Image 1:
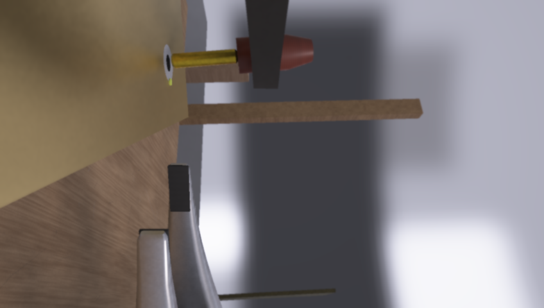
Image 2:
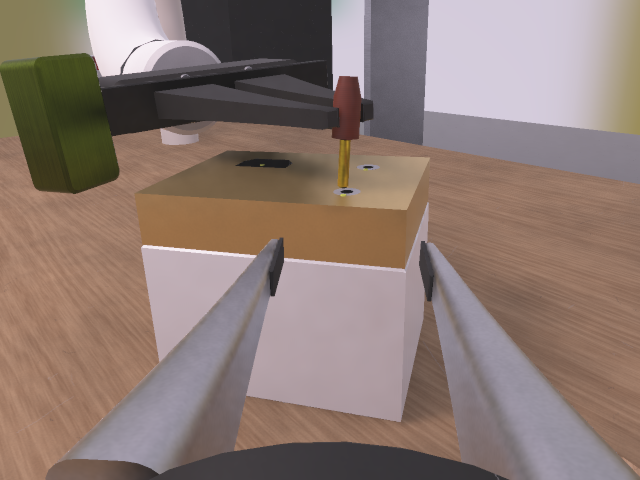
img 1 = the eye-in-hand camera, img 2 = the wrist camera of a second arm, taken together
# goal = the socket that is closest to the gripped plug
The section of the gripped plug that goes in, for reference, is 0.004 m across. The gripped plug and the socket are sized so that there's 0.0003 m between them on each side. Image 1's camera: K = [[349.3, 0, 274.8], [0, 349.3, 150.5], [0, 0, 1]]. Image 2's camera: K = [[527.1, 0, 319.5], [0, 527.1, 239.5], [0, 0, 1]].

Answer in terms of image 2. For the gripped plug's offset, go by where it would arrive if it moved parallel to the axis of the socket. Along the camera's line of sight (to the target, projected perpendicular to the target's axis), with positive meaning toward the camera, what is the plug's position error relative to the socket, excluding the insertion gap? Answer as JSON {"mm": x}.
{"mm": -0.8}

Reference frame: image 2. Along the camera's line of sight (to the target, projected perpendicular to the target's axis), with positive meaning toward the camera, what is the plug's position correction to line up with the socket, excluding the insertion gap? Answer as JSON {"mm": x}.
{"mm": 0.8}

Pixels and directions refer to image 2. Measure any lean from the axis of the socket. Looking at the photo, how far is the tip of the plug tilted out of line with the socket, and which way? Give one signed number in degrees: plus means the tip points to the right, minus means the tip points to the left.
-4°

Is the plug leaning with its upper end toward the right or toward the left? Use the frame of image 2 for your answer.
Its upper end is leaning toward the right.

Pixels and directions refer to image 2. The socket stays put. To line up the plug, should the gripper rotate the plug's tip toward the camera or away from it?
Rotate the tip 3° away from the camera.

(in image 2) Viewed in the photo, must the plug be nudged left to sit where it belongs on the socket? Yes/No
No

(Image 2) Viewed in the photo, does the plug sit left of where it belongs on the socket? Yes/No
Yes

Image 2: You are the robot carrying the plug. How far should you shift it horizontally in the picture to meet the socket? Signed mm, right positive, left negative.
+1.5 mm
